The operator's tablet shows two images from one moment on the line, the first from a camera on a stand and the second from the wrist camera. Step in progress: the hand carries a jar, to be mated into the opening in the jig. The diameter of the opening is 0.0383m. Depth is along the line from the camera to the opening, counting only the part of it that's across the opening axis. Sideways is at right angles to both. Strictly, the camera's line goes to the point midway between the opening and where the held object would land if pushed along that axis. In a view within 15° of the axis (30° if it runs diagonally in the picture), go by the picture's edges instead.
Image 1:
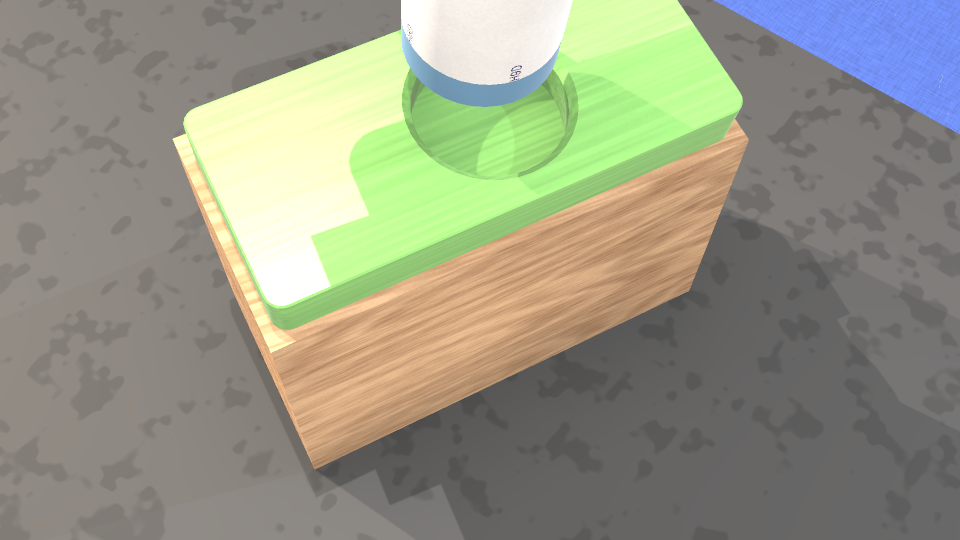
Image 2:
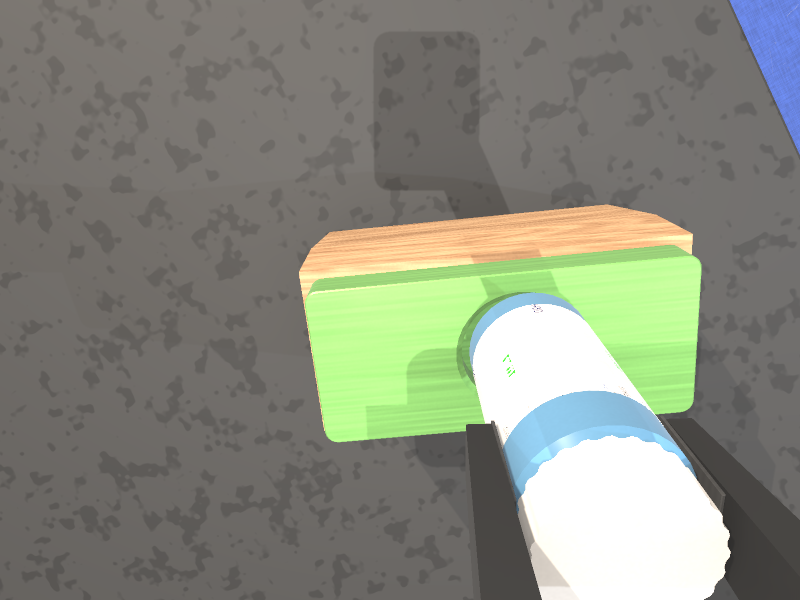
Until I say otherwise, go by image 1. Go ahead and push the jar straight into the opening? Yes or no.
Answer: No. Move the jar 4 mm right and 7 mm towards the camera. Then slide it straight in.
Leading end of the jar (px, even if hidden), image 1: (479, 42)
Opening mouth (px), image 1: (490, 101)
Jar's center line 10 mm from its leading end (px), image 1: (483, 17)
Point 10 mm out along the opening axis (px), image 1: (494, 78)
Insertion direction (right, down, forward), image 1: [-0.07, 0.39, 0.92]
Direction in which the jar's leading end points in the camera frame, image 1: [-0.08, 0.37, 0.92]
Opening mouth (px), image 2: (521, 353)
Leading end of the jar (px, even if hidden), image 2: (528, 346)
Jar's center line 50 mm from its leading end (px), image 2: (571, 438)
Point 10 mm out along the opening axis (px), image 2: (526, 366)
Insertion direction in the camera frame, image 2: [0.00, -0.33, 0.94]
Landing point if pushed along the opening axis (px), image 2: (520, 330)
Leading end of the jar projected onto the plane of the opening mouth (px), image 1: (475, 74)
